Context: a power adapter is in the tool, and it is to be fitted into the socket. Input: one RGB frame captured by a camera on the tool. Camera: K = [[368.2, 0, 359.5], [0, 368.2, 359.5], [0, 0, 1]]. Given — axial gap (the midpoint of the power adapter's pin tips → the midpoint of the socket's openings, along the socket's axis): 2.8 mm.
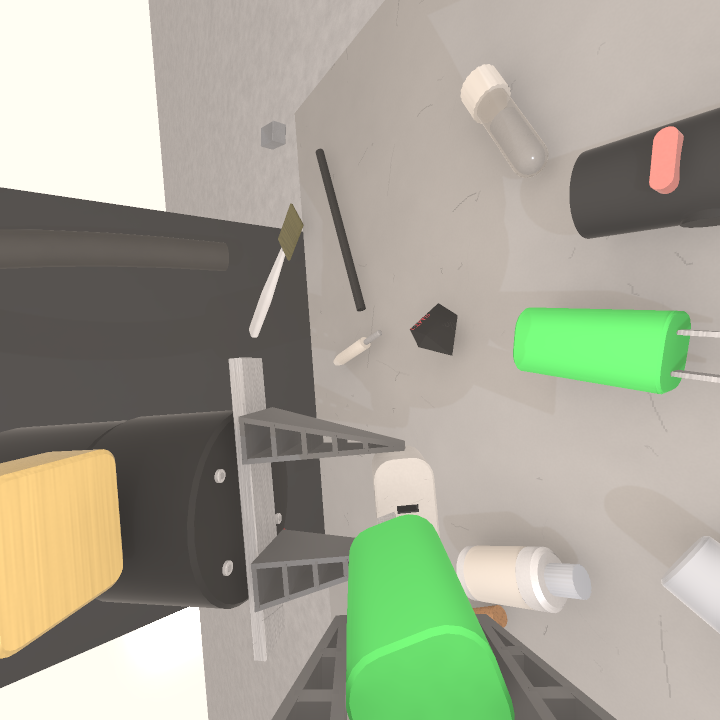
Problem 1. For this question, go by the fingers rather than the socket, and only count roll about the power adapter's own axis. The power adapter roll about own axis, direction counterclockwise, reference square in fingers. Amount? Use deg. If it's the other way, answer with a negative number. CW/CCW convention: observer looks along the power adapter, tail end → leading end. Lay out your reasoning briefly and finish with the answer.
Across its leading end, its midline runs from (384, 537) to (401, 530)
Square in the fingers, that would run from (383, 533) to (402, 533)
So it's rolled about 21° counterclockwise
Answer: +21
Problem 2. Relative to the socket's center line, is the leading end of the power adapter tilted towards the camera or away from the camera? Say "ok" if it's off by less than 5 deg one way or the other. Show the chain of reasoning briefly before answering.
Leading end at (392, 533)
50 mm back along its center line: (417, 649)
If it were straight, that would be at (416, 643)
The difference has a component of 5.9 px away from the camera
At about 4.91 px/mm, that's 5.9 / 4.91 = 1.2 mm
Its tail end leans asin(1.2 / 50) = 1° that way, so its leading end points towards the camera
Answer: ok
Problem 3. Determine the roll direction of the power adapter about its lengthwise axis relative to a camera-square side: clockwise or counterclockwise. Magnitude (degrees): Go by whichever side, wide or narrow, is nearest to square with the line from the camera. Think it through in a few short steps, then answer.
Across its leading end, its midline runs from (384, 537) to (401, 530)
Square to the camera, that would run from (383, 535) to (401, 531)
So it's rolled about 9° counterclockwise
Answer: counterclockwise, 9 deg
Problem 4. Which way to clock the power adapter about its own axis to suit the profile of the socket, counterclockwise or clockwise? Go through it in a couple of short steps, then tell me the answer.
Across its leading end, its midline runs from (384, 537) to (401, 530)
Matched to the socket, that would run from (383, 534) to (402, 532)
So it's rolled about 16° counterclockwise
Answer: clockwise
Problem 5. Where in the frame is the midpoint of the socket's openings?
(409, 527)
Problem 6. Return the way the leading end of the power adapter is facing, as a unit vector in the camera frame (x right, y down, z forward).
[-0.01, -0.01, 1.00]
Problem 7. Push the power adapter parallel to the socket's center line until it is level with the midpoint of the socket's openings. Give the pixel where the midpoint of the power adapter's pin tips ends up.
(392, 530)
